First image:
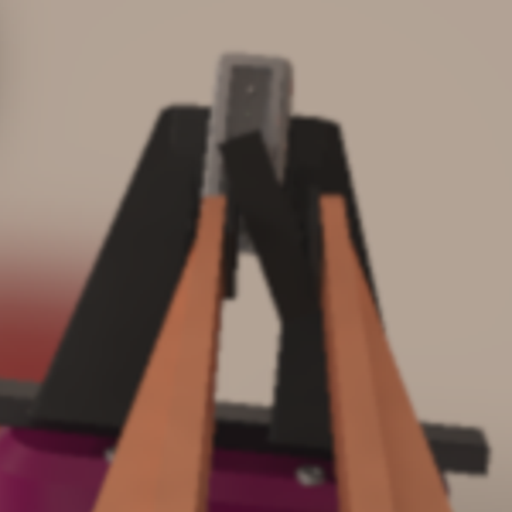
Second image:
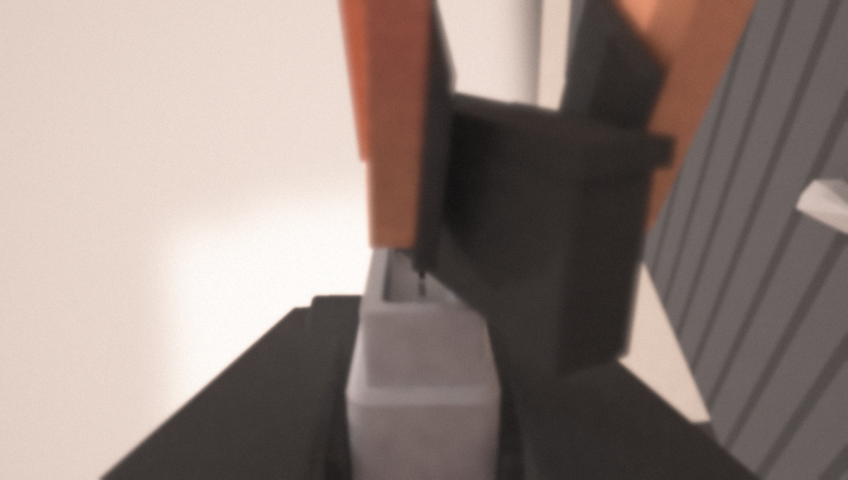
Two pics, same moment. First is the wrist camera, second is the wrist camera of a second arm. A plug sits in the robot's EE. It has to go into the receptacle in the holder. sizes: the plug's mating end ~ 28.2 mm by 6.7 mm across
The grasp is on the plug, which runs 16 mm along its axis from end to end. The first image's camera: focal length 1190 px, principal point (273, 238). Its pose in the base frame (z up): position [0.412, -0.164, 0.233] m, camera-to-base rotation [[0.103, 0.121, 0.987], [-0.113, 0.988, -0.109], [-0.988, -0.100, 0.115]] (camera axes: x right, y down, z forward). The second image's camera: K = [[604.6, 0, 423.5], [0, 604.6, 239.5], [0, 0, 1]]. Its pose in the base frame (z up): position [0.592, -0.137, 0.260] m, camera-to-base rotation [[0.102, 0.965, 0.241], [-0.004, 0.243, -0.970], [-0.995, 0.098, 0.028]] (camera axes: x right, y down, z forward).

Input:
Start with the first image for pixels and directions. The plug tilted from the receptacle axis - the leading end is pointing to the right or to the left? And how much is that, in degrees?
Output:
1.4° left

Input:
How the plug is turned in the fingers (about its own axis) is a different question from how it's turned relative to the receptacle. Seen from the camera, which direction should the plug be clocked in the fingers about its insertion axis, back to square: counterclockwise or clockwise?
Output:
clockwise

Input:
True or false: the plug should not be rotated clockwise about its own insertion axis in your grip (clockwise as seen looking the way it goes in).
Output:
False

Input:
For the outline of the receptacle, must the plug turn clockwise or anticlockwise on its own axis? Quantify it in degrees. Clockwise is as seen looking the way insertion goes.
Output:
25.3° clockwise

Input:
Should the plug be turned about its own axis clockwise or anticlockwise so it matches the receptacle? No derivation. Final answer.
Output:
clockwise

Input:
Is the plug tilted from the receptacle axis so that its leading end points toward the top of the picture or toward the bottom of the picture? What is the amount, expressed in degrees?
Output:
0.4° down

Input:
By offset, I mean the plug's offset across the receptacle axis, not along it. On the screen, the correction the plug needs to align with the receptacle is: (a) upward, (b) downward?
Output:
(a) upward

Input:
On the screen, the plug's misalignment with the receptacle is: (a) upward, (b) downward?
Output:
(b) downward
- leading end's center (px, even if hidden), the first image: (270, 228)
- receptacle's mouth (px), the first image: (243, 150)
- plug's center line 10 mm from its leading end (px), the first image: (270, 227)
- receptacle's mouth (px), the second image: (421, 244)
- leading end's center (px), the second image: (487, 291)
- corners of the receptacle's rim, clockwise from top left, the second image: (393, 206), (448, 205), (464, 302), (380, 303)
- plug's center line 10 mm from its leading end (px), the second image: (493, 180)
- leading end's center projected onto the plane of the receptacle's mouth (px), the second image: (487, 293)
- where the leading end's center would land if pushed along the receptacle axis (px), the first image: (270, 228)

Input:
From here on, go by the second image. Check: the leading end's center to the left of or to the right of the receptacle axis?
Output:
right

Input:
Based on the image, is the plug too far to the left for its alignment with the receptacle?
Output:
No

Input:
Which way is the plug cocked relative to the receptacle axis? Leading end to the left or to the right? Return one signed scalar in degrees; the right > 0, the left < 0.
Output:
-1.3

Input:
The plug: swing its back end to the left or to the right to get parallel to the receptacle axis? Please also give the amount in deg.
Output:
1.3° left
